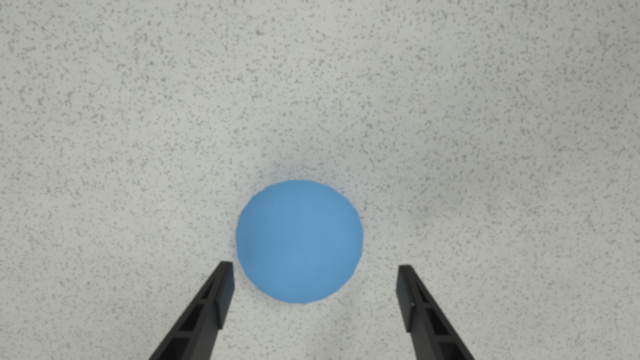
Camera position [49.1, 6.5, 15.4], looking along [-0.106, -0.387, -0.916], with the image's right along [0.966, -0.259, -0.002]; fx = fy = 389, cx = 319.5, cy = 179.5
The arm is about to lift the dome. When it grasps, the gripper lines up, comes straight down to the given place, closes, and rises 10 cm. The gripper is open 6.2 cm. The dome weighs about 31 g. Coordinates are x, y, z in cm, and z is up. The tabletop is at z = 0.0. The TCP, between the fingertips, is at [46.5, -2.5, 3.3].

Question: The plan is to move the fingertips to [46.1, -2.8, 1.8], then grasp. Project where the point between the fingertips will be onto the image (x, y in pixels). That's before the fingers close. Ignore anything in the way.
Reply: [308, 262]

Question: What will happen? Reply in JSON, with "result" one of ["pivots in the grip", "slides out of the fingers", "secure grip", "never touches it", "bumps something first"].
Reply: {"result": "slides out of the fingers"}

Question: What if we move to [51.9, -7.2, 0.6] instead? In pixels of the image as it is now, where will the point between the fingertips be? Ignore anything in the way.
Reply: [450, 295]

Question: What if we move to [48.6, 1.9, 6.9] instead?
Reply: [350, 212]

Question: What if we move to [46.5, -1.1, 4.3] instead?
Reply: [305, 264]
